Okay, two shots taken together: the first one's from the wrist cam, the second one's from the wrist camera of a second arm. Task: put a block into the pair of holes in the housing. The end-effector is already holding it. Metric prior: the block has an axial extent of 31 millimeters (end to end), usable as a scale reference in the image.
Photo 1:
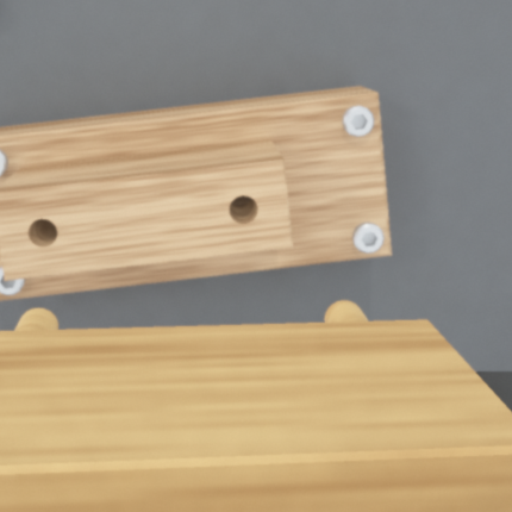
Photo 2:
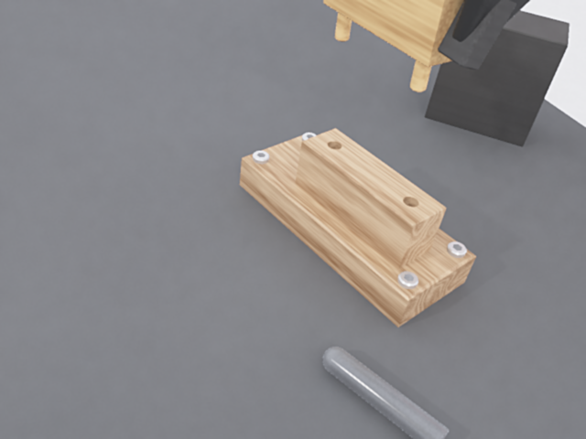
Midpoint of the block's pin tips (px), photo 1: (193, 320)
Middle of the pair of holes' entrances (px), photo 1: (143, 221)
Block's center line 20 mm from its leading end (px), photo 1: (201, 423)
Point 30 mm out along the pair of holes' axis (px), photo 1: (125, 293)
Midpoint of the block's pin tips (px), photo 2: (377, 62)
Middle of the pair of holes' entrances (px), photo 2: (371, 172)
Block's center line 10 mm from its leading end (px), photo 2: (382, 32)
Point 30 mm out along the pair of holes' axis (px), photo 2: (390, 97)
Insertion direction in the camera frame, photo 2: [-0.12, 0.75, 0.66]
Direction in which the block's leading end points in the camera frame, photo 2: [-0.08, 0.76, 0.65]
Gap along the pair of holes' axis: 38 mm
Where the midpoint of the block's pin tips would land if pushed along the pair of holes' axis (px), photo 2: (355, 158)
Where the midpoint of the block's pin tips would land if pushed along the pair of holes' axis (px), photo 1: (192, 221)

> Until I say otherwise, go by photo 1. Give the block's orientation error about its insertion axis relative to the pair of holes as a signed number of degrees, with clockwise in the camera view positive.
6°

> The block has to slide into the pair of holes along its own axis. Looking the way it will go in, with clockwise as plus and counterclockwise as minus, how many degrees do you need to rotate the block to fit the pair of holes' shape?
-6°

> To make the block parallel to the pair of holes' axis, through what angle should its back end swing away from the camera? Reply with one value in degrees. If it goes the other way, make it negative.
+2

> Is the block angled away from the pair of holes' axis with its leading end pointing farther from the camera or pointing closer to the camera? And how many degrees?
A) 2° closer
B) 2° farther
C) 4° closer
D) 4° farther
B

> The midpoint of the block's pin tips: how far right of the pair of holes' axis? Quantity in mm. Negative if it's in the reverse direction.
+9

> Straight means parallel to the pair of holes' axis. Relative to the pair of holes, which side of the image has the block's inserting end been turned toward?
Left

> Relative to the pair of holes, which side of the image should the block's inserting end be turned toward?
Right
